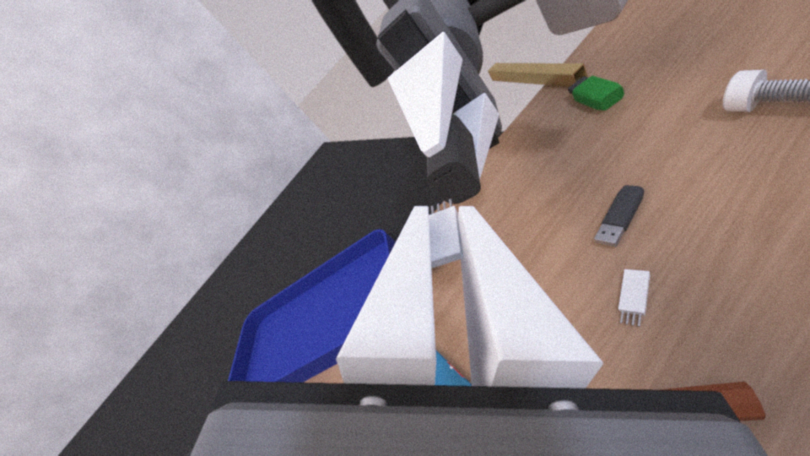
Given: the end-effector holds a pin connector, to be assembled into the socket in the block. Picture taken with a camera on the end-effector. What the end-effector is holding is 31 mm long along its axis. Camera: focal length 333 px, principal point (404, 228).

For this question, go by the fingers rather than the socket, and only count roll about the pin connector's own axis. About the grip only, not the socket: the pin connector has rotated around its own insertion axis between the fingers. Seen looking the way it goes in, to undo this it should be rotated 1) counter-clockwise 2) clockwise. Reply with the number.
2

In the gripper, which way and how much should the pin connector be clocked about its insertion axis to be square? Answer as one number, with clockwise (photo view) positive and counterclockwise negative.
25°

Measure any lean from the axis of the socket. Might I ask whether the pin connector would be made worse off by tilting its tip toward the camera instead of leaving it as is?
No

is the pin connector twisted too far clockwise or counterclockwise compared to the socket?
clockwise

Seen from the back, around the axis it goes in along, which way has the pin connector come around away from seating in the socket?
Clockwise

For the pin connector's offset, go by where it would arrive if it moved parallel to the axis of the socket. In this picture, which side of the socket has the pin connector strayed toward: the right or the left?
It has strayed toward the left.
